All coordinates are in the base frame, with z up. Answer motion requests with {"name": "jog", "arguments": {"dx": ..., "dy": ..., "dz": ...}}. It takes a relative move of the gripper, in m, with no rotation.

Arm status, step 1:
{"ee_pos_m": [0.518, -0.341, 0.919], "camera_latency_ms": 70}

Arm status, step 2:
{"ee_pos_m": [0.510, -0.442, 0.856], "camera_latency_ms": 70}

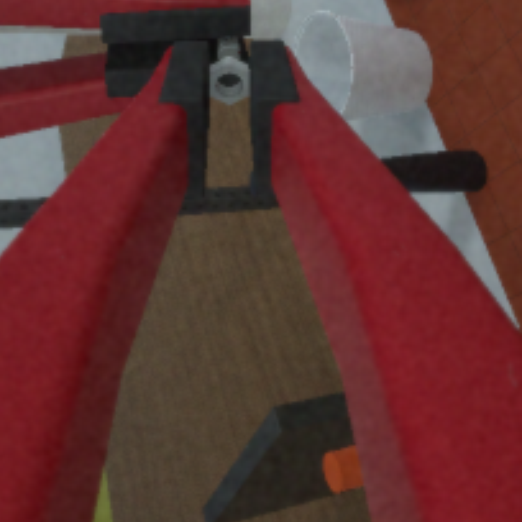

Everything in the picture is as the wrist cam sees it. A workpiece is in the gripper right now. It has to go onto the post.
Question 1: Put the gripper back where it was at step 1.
{"name": "jog", "arguments": {"dx": 0.008, "dy": 0.101, "dz": 0.063}}
